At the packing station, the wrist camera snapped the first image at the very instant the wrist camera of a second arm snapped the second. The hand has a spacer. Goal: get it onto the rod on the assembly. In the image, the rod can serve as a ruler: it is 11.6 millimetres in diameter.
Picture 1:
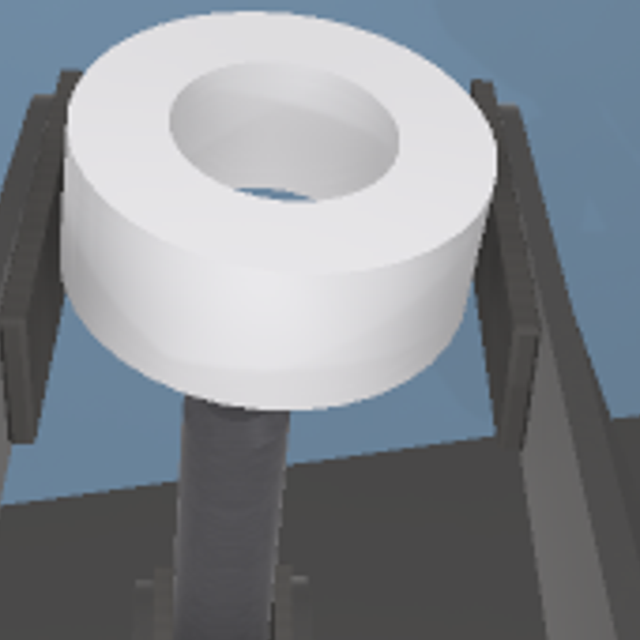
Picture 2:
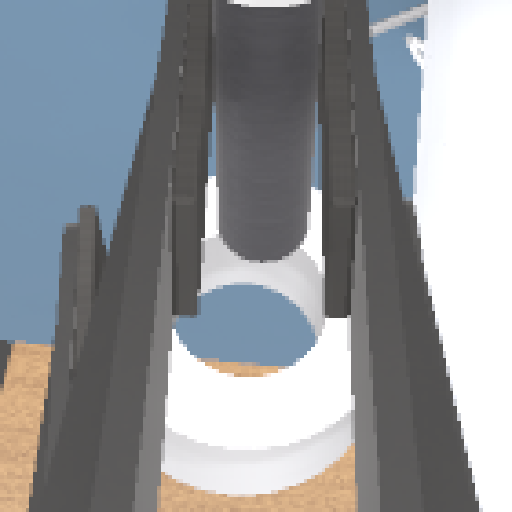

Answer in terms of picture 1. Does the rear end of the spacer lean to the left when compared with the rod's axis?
no
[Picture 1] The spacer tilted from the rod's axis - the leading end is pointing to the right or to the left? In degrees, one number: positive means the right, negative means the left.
-3
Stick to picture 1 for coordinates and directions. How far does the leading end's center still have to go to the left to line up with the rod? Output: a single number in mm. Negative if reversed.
1.8
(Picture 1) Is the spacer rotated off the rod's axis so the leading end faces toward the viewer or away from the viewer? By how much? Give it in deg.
0 degrees
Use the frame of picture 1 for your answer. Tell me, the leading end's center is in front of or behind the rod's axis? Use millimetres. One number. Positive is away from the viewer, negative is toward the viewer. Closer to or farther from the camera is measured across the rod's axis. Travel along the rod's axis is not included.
0.0
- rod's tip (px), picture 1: [237, 394]
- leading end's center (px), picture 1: [266, 257]
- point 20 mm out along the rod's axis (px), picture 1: [248, 248]
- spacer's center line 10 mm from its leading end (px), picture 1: [277, 178]
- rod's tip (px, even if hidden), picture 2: [263, 228]
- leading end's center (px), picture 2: [248, 300]
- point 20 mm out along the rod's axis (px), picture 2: [261, 302]
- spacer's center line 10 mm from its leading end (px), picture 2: [245, 333]
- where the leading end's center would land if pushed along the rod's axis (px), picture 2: [249, 229]
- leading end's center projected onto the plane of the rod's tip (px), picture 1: [254, 395]
